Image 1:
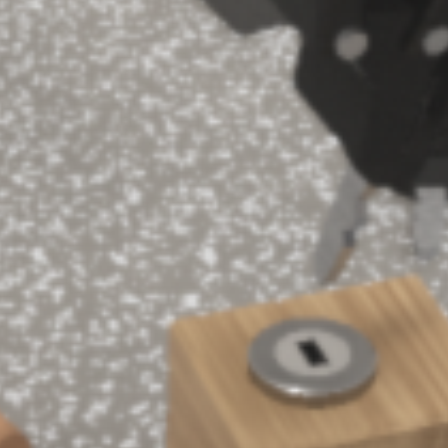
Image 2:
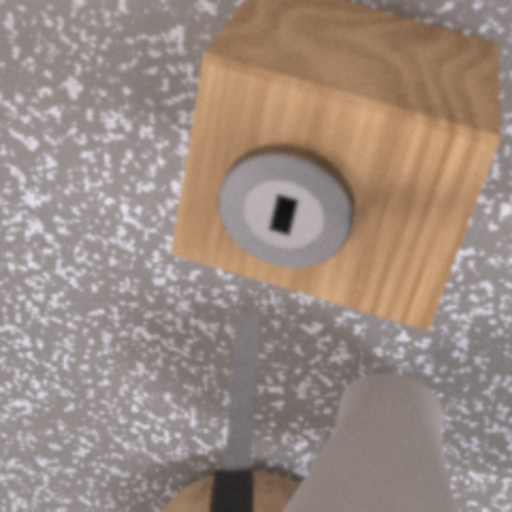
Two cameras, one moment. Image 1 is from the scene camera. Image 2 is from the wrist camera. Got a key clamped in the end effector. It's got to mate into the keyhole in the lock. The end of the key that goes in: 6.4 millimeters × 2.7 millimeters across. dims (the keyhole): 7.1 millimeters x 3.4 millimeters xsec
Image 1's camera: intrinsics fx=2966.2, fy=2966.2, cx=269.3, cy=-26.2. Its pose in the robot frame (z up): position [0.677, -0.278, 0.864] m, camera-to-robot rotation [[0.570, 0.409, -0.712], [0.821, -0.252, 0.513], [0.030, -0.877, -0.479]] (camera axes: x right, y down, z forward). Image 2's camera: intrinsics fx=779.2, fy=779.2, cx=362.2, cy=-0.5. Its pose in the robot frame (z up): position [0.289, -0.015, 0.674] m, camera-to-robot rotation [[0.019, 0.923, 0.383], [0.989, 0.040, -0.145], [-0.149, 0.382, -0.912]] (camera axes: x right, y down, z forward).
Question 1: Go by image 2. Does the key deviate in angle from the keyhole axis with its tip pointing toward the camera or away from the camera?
Toward
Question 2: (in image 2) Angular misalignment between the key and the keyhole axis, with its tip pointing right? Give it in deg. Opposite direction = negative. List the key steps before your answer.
Tip at [250, 311]
20 mm back along its center line: [238, 467]
If it were straight, that would be at [199, 446]
The difference has a component of 43.7 px right
At about 8.96 px/mm, that's 43.7 / 8.96 = 4.9 mm
Its tail end leans asin(4.9 / 20) = 14° that way, so its tip points left
=> -14
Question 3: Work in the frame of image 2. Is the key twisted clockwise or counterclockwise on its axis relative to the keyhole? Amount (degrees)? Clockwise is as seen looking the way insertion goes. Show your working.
Across its tip, its midline runs from [240, 312] to [260, 311]
Matched to the keyhole, that would run from [240, 310] to [260, 312]
So it's rolled about 10° counterclockwise
=> 10 degrees counterclockwise
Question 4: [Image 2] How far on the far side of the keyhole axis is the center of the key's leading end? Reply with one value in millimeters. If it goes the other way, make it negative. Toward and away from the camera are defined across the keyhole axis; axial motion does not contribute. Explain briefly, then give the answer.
Image 2: tip at [250, 311], keyhole at [283, 214]
Image 1: tip at [324, 280], keyhole at [312, 353]
Let g be the gap along the axis, d the offset away from image 2's camera, and s the offset to the right in image 2
s ≈ 0.4 mm
In image 2 it looks 13.2 mm out along the axis: 0.65 g + 0.76 d = 13.2
In image 1 it looks 11.5 mm out along the axis: 0.81 g - 0.56 d + 0.17 s = 11.5
Solving: g = 16.4 mm, d = 3.3 mm
=> 3.3
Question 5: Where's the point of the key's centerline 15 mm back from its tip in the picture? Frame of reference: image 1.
[353, 205]
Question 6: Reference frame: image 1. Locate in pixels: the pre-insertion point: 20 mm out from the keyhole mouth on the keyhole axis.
[317, 250]
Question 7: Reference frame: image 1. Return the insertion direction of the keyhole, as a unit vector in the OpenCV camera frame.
[-0.03, 0.88, 0.48]
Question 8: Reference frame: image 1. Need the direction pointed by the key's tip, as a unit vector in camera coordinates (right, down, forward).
[-0.29, 0.83, 0.48]
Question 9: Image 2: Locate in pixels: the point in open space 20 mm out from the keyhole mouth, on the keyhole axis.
[245, 313]
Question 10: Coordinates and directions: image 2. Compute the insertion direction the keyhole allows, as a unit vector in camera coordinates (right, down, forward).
[0.15, -0.38, 0.91]
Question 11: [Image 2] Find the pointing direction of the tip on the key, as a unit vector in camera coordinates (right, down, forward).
[-0.05, -0.54, 0.84]
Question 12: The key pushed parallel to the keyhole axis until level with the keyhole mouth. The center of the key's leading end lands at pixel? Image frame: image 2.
[280, 232]
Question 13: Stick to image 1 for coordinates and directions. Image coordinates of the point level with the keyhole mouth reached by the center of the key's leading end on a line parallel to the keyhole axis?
[320, 364]
